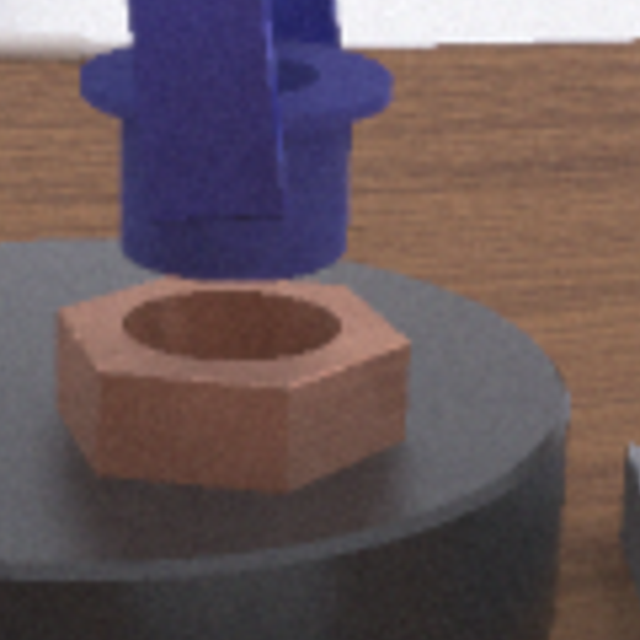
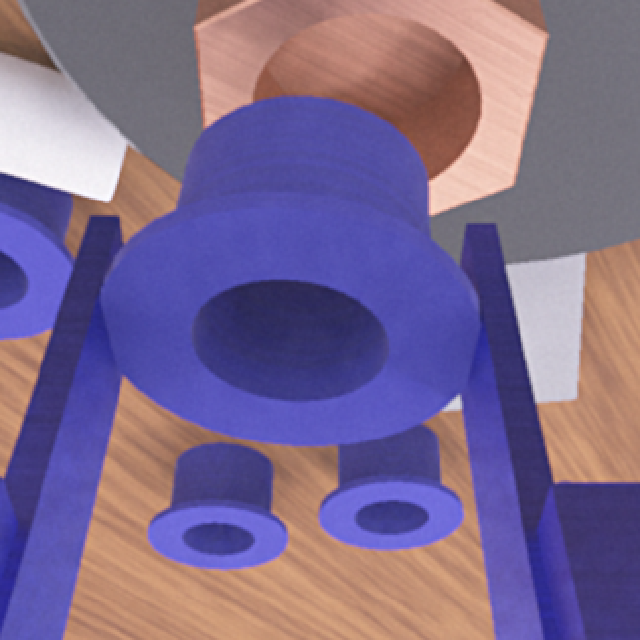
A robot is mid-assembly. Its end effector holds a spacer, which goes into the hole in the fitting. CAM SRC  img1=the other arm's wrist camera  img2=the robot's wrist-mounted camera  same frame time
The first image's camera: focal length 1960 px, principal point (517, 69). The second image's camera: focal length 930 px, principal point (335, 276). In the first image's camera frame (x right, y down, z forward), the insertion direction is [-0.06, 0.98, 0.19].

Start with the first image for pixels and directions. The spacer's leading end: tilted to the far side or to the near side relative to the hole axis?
far side
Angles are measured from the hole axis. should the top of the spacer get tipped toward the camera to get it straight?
no
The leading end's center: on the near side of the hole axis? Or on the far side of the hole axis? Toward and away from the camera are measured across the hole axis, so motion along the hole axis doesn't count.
near side
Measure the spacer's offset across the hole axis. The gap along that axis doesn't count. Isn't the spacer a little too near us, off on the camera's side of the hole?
Yes
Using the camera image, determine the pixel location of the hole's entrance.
(232, 323)
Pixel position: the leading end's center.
(234, 243)
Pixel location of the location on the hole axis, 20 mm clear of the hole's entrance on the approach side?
(238, 166)
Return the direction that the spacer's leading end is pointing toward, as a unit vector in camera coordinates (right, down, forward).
[-0.06, 0.97, 0.25]
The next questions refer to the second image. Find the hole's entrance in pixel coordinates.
(366, 113)
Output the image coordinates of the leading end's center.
(306, 194)
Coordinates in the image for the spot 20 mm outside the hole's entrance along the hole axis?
(371, 237)
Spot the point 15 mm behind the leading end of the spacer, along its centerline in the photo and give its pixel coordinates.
(295, 299)
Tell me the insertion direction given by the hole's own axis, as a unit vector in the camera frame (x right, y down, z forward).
[0.00, -0.75, 0.66]
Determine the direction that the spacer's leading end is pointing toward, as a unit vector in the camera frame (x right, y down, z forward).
[0.05, -0.75, 0.66]
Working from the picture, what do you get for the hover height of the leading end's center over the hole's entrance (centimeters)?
1.2
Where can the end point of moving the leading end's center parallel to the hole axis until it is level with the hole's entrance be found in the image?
(308, 122)
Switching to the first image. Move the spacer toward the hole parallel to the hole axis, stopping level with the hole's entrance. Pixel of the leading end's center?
(230, 342)
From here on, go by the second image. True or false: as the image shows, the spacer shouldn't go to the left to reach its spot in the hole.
True
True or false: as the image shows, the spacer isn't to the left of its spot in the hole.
False
